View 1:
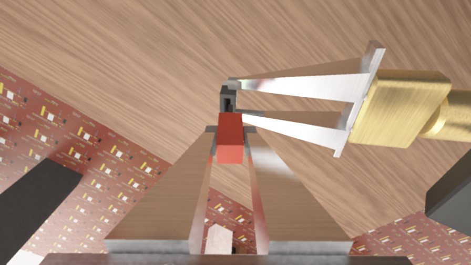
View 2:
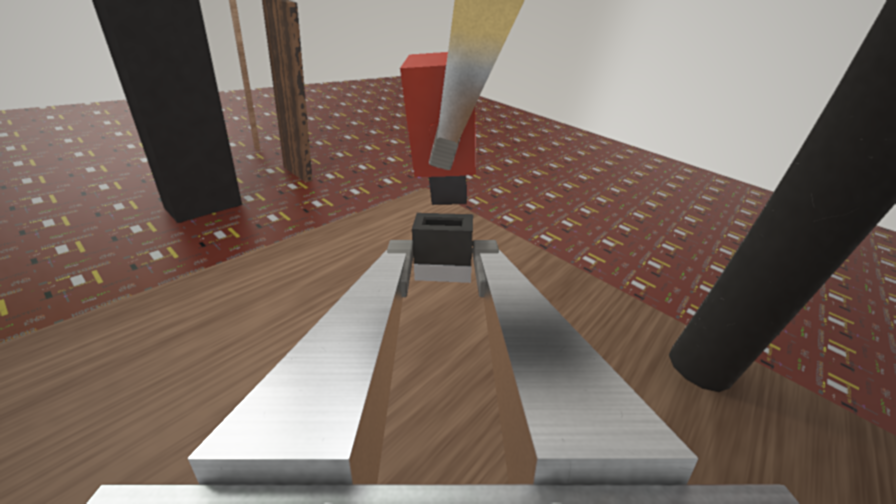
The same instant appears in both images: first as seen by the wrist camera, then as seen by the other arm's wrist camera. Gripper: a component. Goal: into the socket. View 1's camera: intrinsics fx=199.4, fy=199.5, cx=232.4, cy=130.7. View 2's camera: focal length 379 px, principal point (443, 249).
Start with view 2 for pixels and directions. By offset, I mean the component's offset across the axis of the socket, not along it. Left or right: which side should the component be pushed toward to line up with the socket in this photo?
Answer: left
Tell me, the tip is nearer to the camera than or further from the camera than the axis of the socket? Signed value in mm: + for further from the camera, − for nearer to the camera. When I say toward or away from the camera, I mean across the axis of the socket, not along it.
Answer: -4.6
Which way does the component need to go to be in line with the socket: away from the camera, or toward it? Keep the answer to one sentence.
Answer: It needs to go away from the camera.
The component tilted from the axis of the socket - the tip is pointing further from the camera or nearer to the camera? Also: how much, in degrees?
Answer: 5.3° further
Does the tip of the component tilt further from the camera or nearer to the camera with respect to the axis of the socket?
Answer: Further
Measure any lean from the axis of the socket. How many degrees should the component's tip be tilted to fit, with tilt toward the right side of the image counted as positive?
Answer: -3.7°
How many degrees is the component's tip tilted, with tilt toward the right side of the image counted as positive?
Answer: 3.7°
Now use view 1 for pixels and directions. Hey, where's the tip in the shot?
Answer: (230, 110)
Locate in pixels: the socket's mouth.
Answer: (227, 105)
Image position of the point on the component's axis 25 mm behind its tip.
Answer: (230, 129)
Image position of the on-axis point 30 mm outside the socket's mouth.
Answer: (223, 125)
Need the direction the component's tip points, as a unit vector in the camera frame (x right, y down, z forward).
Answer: [0.00, -0.71, 0.71]
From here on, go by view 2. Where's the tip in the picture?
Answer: (449, 202)
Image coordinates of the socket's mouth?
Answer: (443, 221)
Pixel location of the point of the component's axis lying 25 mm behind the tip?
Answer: (445, 141)
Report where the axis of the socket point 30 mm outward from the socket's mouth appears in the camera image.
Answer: (442, 151)
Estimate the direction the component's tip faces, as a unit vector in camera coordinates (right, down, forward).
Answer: [0.08, 0.79, 0.61]
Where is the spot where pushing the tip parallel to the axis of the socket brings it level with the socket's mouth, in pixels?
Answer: (449, 226)
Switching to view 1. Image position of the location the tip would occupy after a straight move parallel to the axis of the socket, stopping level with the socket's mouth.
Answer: (231, 103)
